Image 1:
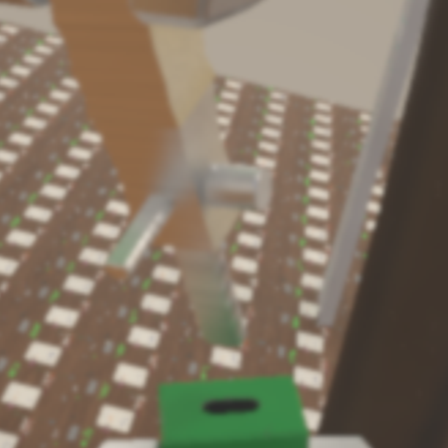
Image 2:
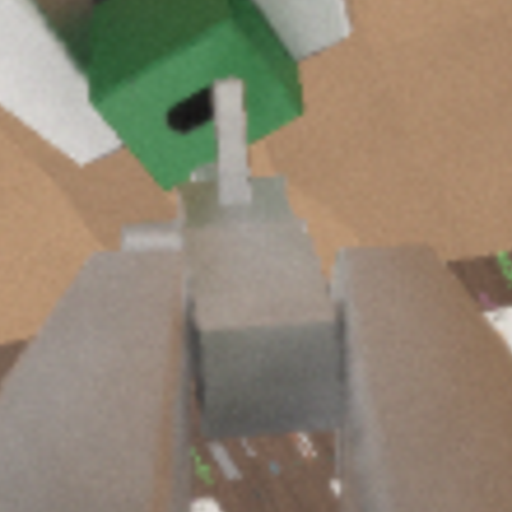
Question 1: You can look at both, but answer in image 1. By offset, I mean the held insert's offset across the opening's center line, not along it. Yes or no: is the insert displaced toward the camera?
No
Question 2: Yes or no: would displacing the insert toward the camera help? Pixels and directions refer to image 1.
Yes
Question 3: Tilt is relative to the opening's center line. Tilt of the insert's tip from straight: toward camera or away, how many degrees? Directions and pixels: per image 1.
Away, 17°
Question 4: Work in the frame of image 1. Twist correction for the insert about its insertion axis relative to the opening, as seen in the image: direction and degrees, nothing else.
counterclockwise 31°
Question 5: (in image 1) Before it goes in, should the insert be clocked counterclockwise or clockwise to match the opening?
counterclockwise
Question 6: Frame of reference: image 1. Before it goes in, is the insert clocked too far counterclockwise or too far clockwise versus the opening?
clockwise
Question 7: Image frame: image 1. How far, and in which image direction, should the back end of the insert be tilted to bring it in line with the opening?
11° to the right
